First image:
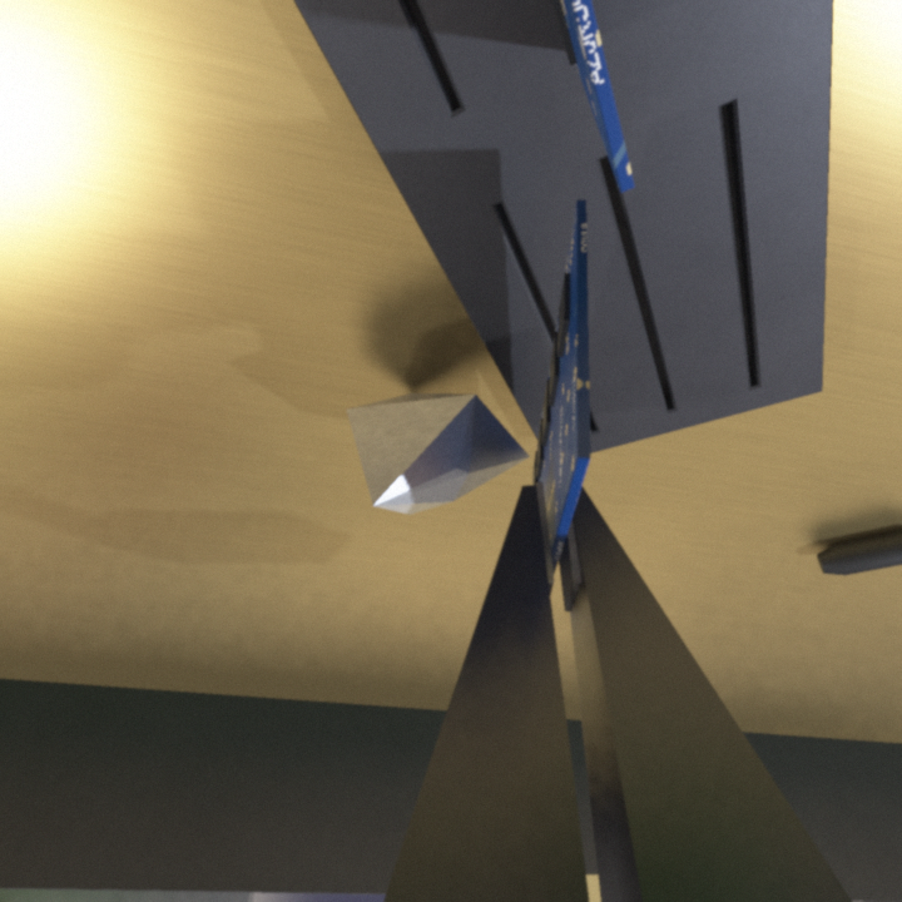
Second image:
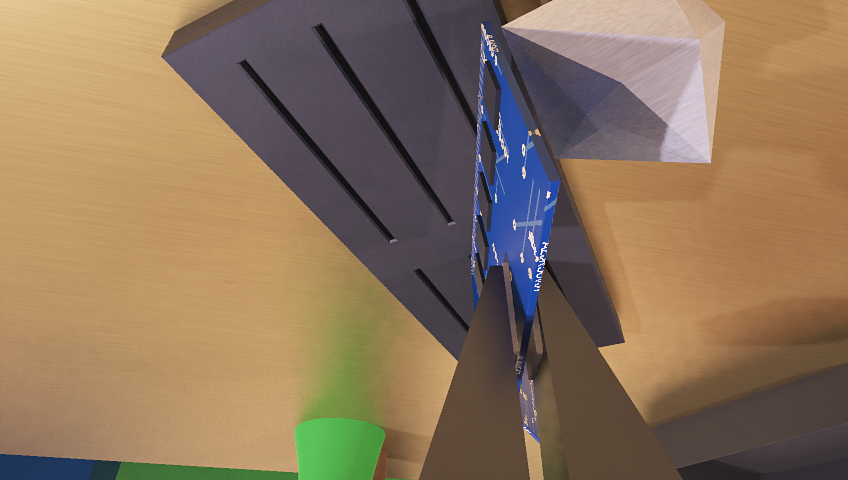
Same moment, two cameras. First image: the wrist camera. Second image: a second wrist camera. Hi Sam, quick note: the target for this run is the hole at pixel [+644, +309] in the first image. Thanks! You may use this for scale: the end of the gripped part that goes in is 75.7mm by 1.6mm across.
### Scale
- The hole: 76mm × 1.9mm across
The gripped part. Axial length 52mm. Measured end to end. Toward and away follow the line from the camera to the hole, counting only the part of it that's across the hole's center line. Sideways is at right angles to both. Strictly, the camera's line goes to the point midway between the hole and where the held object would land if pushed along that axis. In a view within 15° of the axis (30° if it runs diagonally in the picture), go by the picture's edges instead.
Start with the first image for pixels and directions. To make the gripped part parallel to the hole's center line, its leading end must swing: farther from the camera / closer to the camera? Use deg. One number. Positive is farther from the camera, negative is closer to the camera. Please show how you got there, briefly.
Leading end at [555, 352]
30 mm back along its center line: [552, 466]
If it were straight, that would be at [572, 457]
The difference has a component of 5.9 px farther from the camera
At about 3.18 px/mm, that's 5.9 / 3.18 = 1.9 mm
Its rear end leans asin(1.9 / 30) = 4° that way, so its leading end points closer to the camera
So: +4

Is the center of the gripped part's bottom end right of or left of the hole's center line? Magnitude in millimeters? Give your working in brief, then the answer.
Leading end at [555, 352], hole at [644, 309]
Gap along the axis ≈ 11.7 mm
Pushed straight in, it lands at [550, 319]
Its miss has a component of 94.1 px left
Scale that way ≈ 4.45 px/mm
Offset = 94.1 / 4.45 = 21.1 mm
So: 21.1 mm left

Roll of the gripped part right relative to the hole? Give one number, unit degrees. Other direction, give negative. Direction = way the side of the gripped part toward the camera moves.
+24
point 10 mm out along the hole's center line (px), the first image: [653, 338]
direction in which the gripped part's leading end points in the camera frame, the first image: [0.11, -0.84, 0.54]
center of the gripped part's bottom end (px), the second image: [478, 166]
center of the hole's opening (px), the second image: [396, 143]
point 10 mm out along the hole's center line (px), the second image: [395, 169]
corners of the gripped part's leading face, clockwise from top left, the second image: [481, 28], [488, 28], [476, 259], [471, 260]
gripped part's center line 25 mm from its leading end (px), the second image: [497, 234]
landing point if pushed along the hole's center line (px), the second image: [475, 136]

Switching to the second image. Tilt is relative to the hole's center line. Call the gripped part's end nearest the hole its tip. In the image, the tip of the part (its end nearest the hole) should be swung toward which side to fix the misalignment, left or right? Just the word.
right

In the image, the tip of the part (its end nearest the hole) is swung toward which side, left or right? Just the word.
left

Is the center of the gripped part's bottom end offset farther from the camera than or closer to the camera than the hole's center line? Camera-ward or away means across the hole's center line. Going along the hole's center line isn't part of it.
closer

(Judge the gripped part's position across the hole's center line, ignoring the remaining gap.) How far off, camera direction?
2.2 mm too close to the camera.

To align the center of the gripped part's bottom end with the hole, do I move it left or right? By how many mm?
21.6 mm left

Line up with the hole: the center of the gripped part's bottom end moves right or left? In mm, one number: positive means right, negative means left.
-21.6
